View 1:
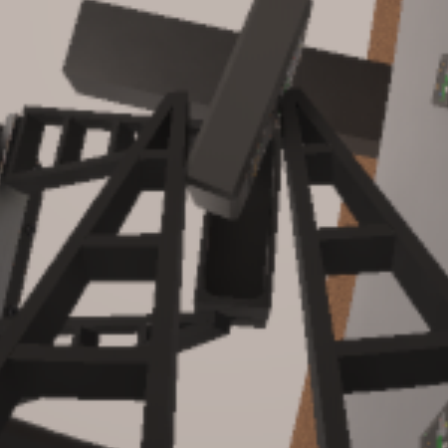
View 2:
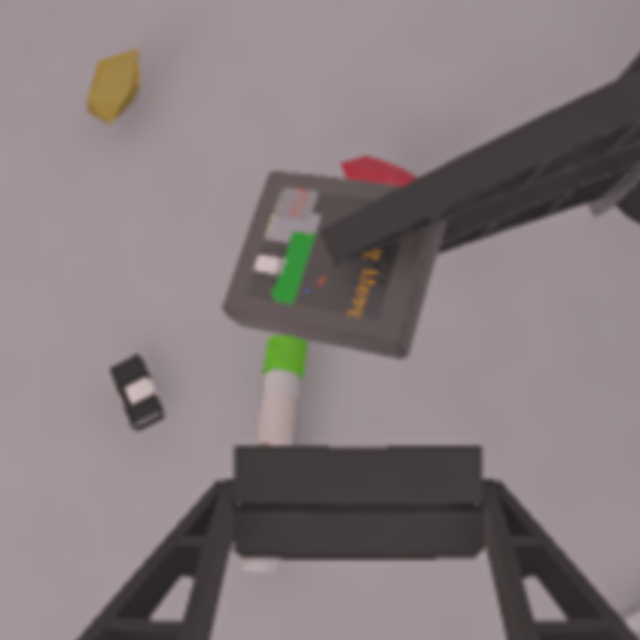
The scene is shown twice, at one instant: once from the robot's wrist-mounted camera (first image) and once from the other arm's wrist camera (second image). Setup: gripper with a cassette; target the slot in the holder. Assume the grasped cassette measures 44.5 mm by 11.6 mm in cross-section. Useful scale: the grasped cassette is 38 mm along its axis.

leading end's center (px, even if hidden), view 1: x=248, y=128
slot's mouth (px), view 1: x=241, y=210
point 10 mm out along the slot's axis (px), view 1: x=243, y=195
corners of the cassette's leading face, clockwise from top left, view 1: x=261, y=46, x=295, y=58, x=233, y=215, x=198, y=201
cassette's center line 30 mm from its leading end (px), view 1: x=249, y=96
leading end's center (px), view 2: x=311, y=336
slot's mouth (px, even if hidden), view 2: x=358, y=450
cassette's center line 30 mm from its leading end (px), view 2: x=348, y=218
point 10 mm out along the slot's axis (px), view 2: x=358, y=406
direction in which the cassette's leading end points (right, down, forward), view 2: [-0.28, 0.95, -0.12]
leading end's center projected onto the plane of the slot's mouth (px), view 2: x=310, y=450
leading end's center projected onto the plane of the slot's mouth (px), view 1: x=243, y=174
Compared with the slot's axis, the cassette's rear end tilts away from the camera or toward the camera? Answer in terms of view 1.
toward
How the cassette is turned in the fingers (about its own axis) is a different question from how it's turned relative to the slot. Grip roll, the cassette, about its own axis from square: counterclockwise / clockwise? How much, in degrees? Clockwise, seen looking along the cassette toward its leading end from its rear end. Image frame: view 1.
clockwise, 23.4 degrees
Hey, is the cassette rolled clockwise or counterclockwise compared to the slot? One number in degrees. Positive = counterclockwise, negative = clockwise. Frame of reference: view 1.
-16.1
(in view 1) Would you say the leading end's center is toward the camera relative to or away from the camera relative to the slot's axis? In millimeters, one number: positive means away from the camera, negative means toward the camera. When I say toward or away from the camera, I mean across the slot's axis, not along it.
+11
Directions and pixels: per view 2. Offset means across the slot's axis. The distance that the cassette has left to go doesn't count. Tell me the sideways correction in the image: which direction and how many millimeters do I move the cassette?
Right, 11 mm
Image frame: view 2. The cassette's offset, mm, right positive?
-11 mm
